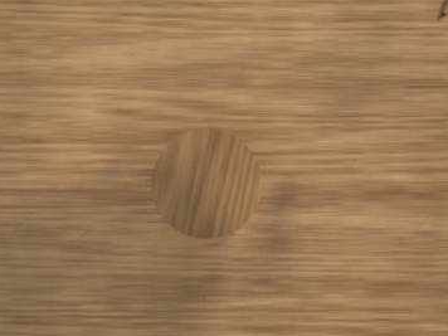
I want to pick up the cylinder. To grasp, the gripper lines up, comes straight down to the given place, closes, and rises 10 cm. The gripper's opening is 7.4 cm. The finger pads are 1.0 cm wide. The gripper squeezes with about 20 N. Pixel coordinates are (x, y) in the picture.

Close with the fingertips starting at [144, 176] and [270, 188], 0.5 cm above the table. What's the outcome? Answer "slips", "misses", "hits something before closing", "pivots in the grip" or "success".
success
